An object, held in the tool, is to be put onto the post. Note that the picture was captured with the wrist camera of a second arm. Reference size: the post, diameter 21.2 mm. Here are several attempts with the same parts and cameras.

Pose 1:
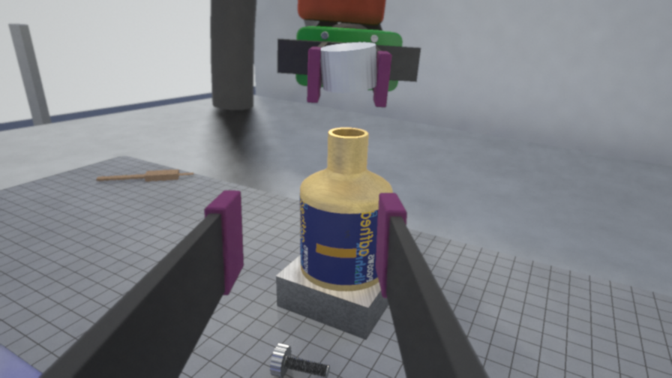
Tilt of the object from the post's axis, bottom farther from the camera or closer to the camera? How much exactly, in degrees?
Farther, 4.0°

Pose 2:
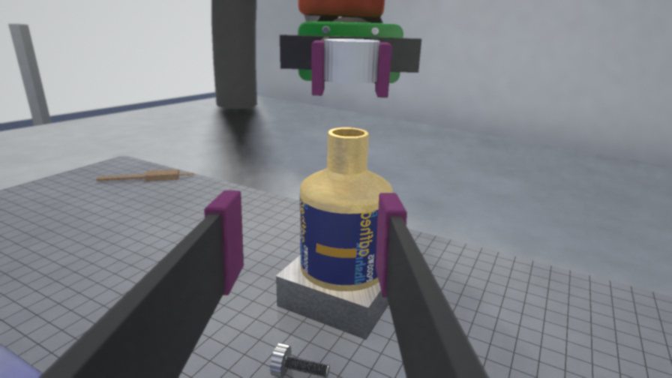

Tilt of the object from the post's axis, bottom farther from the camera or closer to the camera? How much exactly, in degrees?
0.0°

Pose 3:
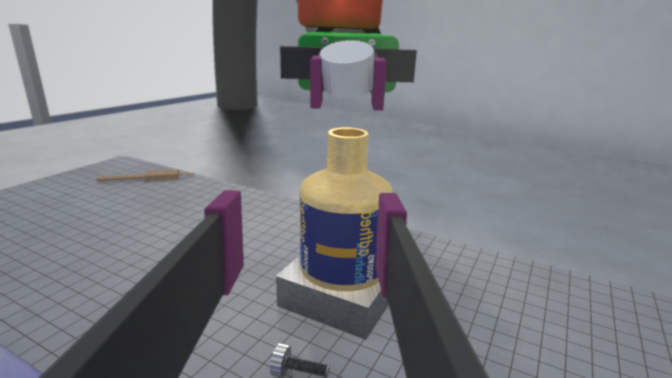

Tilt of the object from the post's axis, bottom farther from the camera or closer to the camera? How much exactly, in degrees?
Farther, 20.0°

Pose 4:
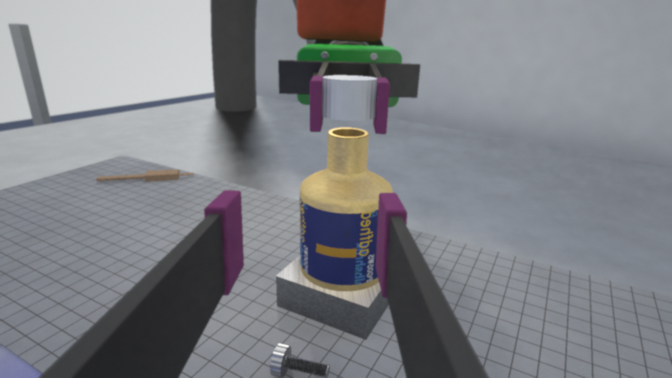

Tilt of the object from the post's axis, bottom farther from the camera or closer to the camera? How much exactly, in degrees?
Closer, 2.6°

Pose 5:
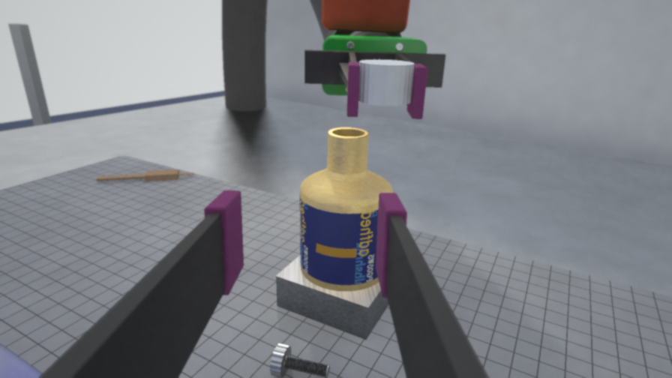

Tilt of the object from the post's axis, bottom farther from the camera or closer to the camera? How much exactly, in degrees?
0.0°

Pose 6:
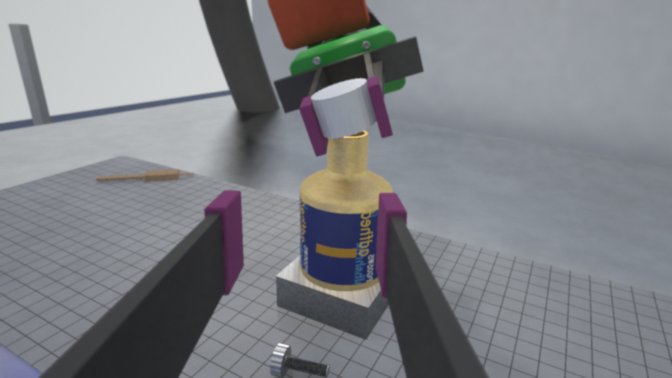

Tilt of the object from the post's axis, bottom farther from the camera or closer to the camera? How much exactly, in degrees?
Farther, 4.2°

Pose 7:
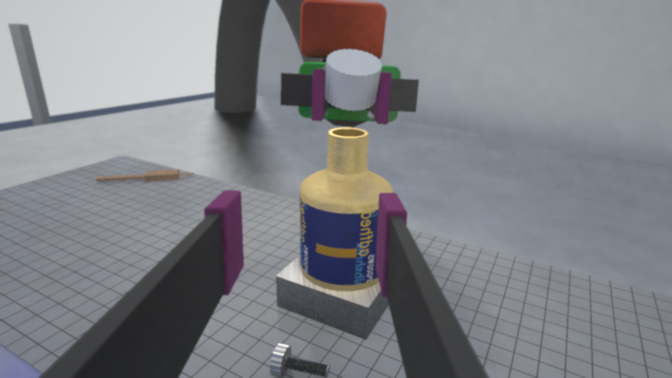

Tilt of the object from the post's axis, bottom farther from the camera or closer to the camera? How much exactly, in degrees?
Farther, 21.0°

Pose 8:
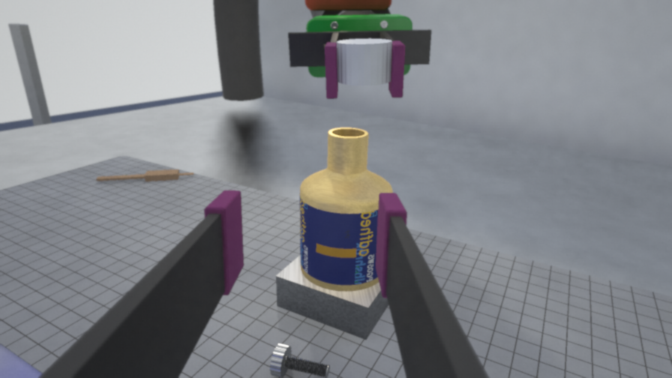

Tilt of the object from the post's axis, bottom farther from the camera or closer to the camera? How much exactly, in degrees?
Farther, 2.5°
